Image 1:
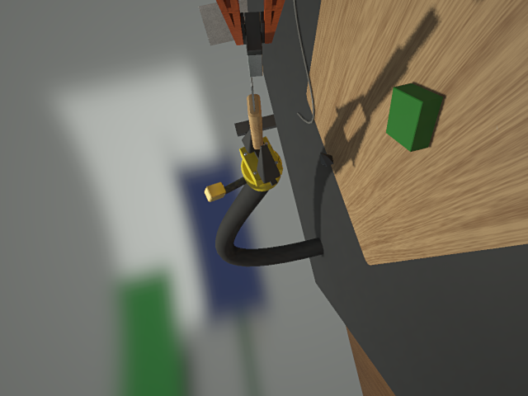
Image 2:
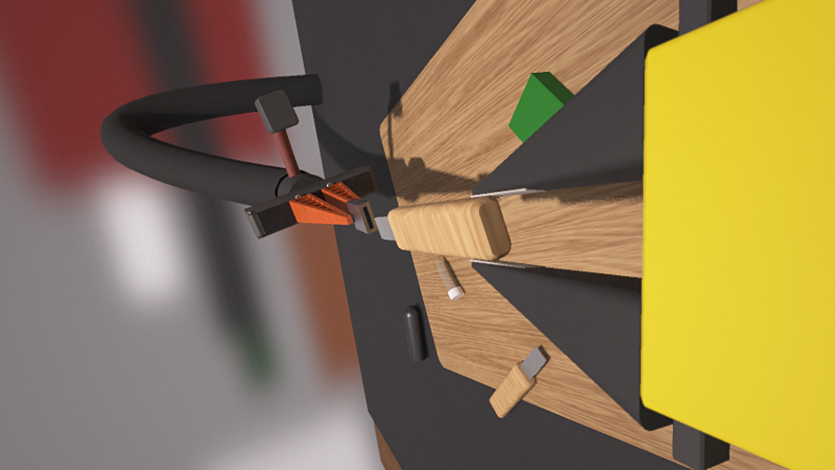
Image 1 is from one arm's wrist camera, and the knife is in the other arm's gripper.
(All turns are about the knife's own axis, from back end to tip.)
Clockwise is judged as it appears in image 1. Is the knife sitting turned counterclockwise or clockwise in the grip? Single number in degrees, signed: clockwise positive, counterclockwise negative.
+22

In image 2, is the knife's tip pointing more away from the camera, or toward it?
away
